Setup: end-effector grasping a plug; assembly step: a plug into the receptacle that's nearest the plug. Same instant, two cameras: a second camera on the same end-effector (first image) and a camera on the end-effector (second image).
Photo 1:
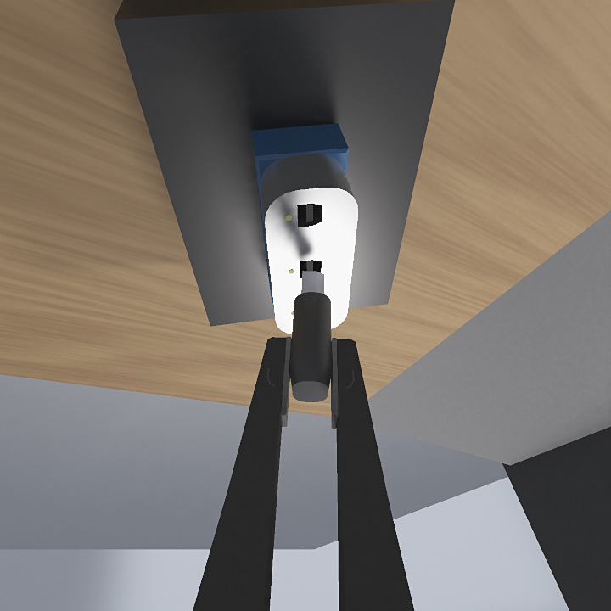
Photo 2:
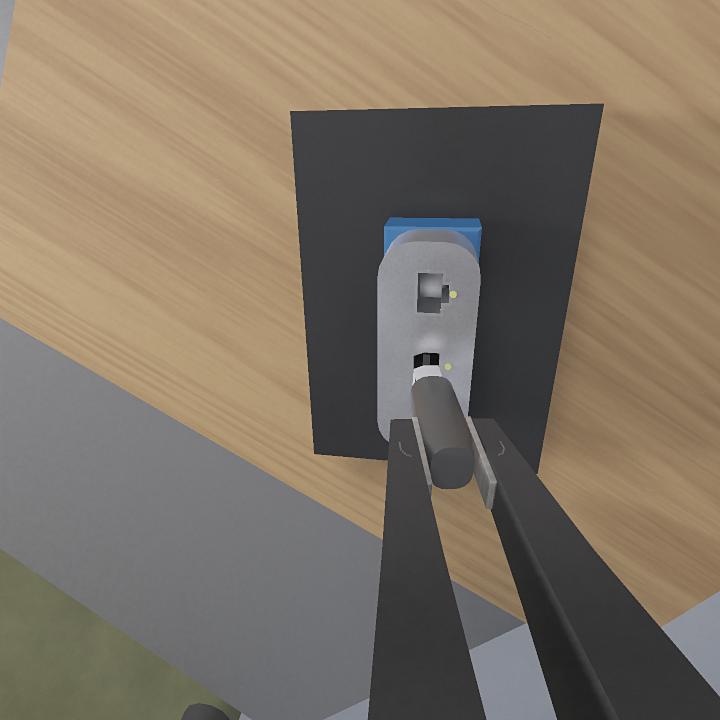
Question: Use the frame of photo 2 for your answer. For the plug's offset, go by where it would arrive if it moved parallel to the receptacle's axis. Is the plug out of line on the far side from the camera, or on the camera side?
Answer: On the far side from the camera, 1.0 mm.

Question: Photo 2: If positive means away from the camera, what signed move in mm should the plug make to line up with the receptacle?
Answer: -1.0 mm

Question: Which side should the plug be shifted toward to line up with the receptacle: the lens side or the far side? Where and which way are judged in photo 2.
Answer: the lens side

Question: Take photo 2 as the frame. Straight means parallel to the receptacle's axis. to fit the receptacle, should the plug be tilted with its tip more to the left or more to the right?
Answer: right

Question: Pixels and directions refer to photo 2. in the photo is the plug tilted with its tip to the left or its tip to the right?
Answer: left
